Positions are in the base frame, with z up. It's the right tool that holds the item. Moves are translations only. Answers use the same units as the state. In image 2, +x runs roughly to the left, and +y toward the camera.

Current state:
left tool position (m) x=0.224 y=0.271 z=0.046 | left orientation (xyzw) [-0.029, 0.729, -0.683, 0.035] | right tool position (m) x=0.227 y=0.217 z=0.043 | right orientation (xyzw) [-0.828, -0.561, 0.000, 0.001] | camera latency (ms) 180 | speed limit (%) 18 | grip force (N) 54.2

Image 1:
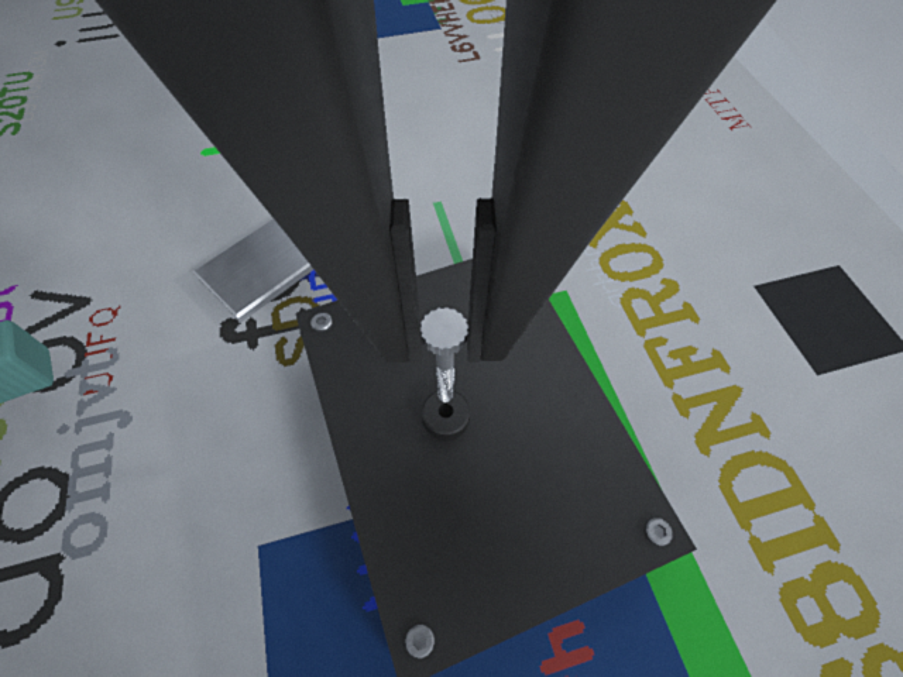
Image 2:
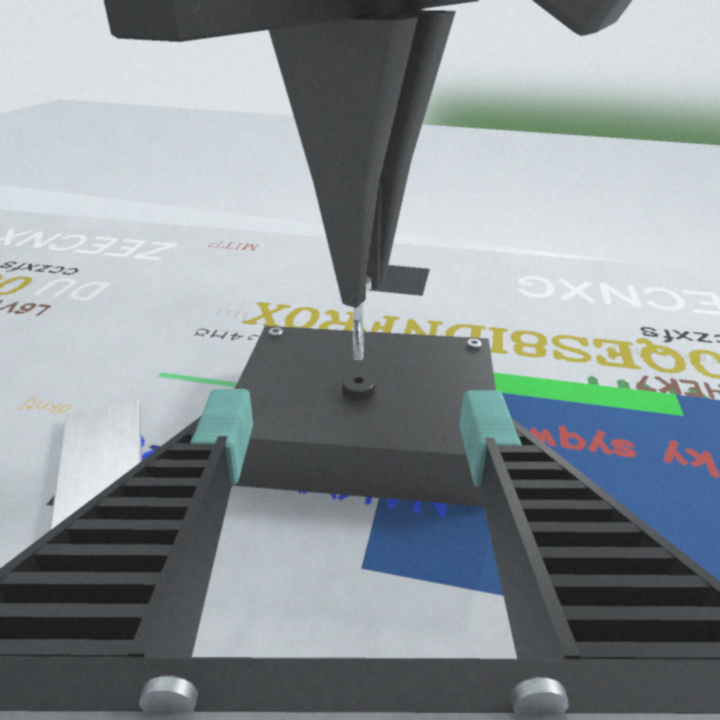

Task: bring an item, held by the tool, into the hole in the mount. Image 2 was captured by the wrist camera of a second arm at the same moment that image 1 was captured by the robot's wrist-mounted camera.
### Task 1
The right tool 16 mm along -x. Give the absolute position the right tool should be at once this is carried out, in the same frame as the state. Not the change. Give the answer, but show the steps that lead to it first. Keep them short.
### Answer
Now at x=0.227 y=0.217 z=0.043
Move by x=-0.016 y=0.000 z=0.000
x: 0.227 - 0.016 = 0.211
y: 0.217 + 0.000 = 0.217
z: 0.043 + 0.000 = 0.043
So: x=0.211 y=0.217 z=0.043

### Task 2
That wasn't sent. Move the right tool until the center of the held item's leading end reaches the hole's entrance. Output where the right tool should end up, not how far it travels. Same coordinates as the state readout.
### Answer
x=0.227 y=0.217 z=0.035

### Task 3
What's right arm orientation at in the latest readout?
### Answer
[-0.828, -0.561, 0.000, 0.001]
